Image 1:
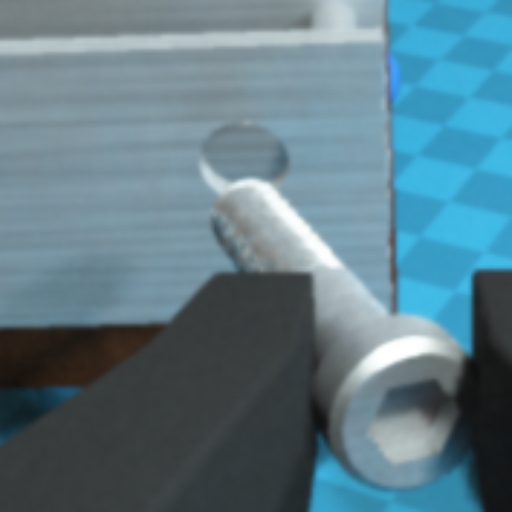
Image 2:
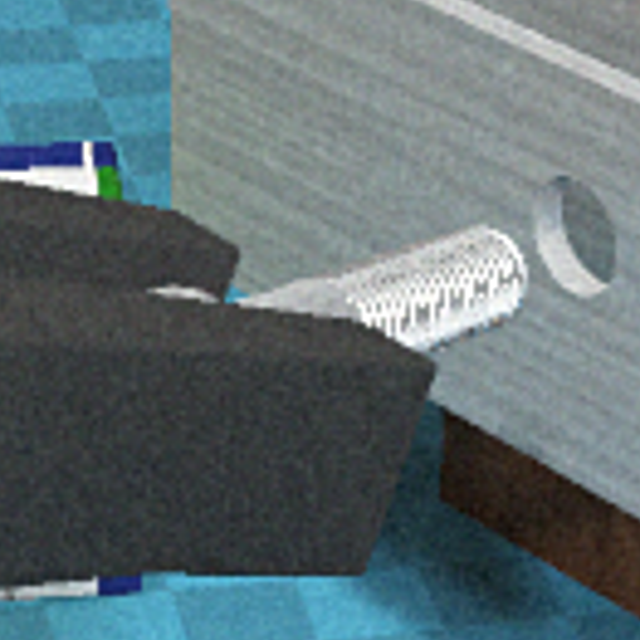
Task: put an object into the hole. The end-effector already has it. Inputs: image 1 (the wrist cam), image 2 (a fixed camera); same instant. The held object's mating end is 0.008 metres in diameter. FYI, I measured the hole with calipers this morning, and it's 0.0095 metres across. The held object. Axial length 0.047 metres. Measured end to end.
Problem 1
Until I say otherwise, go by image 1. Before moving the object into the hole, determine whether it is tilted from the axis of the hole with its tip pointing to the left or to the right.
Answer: Left
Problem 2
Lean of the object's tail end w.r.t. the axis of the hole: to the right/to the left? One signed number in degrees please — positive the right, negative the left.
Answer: 17
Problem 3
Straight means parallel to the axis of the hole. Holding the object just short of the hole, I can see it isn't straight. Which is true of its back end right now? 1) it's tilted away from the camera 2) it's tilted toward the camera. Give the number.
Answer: 2
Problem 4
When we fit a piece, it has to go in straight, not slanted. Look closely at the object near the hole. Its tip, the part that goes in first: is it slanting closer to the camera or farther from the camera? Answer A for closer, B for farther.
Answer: B
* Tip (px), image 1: [248, 216]
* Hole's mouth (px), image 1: [244, 162]
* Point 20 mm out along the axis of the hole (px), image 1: [228, 272]
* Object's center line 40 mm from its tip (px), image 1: [380, 380]
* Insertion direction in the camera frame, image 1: [0.00, -0.64, 0.77]
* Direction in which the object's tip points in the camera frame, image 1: [-0.33, -0.41, 0.85]
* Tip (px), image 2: [483, 276]
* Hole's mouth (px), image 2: [574, 236]
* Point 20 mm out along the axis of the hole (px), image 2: [372, 305]
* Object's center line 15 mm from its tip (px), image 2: [385, 310]
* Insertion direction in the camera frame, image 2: [0.74, -0.26, 0.62]
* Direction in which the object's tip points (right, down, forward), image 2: [0.44, -0.16, 0.88]
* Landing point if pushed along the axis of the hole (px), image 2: [584, 241]
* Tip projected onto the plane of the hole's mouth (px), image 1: [255, 162]
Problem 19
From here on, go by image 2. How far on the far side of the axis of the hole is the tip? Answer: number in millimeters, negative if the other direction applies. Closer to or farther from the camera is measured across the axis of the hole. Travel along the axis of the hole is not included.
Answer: -0.9
